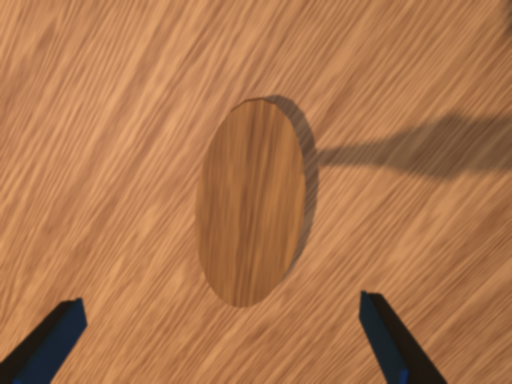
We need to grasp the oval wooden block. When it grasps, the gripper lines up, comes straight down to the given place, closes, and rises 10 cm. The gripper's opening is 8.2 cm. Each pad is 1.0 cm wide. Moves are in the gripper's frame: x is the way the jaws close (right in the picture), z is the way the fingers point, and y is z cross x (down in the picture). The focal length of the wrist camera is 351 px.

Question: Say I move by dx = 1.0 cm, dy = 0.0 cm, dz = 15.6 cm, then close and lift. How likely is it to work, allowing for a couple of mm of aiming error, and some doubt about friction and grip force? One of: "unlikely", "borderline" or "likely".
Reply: likely

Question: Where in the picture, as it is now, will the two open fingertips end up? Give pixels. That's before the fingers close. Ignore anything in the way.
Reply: [195, 171] and [309, 168]

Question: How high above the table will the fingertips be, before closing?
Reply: 1.0 cm
